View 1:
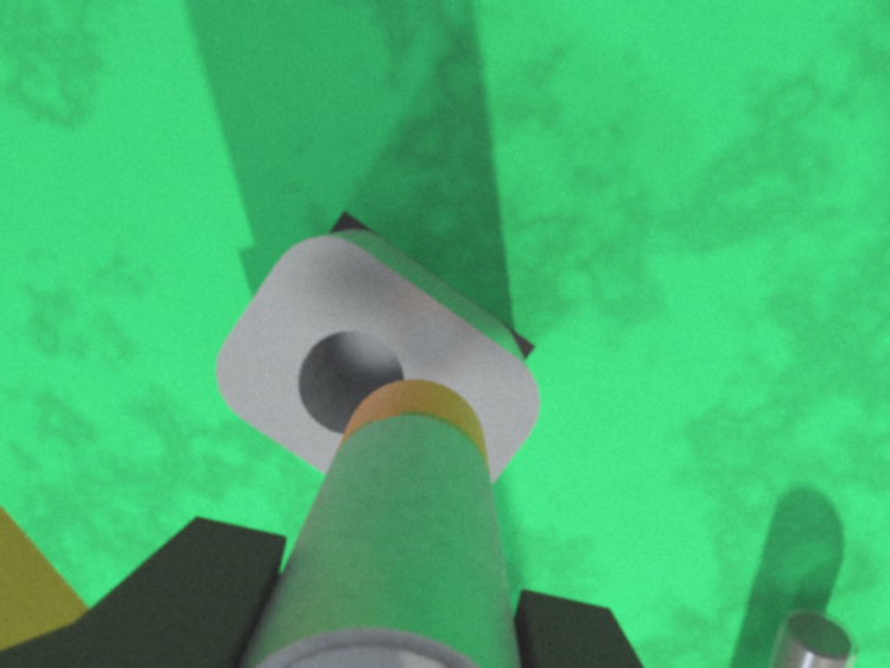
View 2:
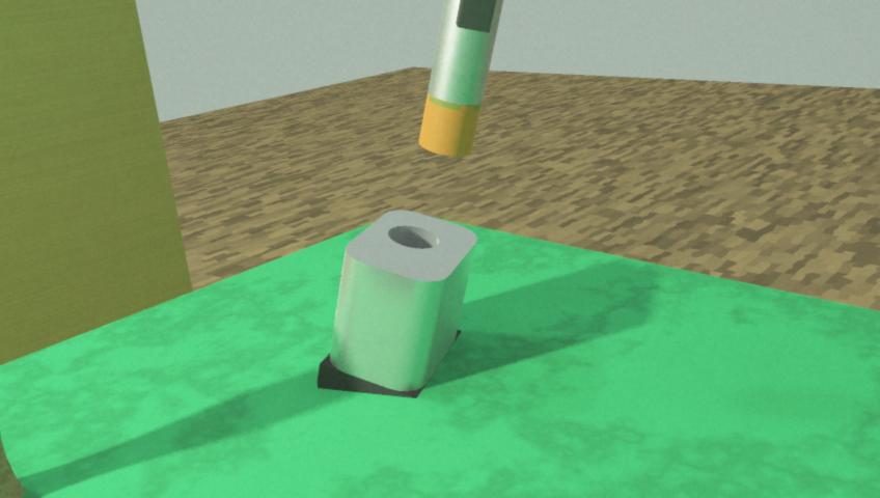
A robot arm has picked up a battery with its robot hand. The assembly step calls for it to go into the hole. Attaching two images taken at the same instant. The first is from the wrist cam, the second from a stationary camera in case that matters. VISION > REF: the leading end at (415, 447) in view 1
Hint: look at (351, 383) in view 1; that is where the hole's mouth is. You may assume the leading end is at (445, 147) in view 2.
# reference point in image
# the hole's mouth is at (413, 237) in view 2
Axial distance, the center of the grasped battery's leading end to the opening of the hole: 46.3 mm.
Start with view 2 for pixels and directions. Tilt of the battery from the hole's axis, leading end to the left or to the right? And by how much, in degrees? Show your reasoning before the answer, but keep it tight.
Leading end at (445, 147)
30 mm back along its center line: (460, 71)
If it were straight, that would be at (460, 71)
The difference has a component of 0.0 px to the right
At about 2.68 px/mm, that's 0.0 / 2.68 = 0.0 mm
Its rear end leans asin(0.0 / 30) = 0° that way
=> 0 degrees
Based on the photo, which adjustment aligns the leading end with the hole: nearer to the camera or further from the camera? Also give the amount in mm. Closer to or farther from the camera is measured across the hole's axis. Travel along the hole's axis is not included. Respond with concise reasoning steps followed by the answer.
View 2: leading end at (445, 147), hole at (413, 237)
View 1: leading end at (415, 447), hole at (351, 383)
Let g be the gap along the axis, d the offset away from view 2's camera, and s the offset to the right in view 2
s ≈ 5.9 mm
In view 2 it looks 36.5 mm out along the axis: 0.91 g + 0.41 d = 36.5
In view 1 it looks 12.9 mm across the axis (right is positive): -0.99 d - 0.16 s = 12.9
Solving: g = 46.4 mm, d = -14.0 mm
=> 14.0 mm further
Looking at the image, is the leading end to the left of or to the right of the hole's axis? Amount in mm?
5.9 mm right
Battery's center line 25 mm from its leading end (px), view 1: (406, 511)
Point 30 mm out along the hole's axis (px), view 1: (330, 422)
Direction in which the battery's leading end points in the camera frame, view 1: [0.00, -0.16, 0.99]
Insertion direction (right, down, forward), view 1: [0.00, -0.16, 0.99]
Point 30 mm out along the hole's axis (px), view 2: (425, 171)
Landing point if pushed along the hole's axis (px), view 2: (424, 253)
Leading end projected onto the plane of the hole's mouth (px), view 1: (424, 379)
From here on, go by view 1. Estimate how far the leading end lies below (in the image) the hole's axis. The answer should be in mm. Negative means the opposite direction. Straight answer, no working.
-0.8
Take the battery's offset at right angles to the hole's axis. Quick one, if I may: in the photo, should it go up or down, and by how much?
Down, 0.8 mm
